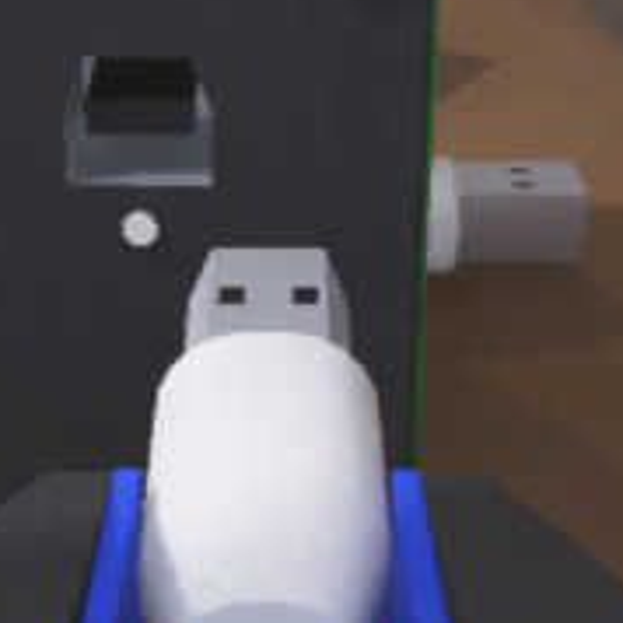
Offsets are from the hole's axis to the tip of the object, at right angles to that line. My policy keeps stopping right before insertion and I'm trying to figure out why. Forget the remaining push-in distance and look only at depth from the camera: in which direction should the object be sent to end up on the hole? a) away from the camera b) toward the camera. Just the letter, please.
b
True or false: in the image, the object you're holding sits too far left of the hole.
False
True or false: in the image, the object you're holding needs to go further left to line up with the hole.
True
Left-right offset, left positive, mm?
-8.0 mm
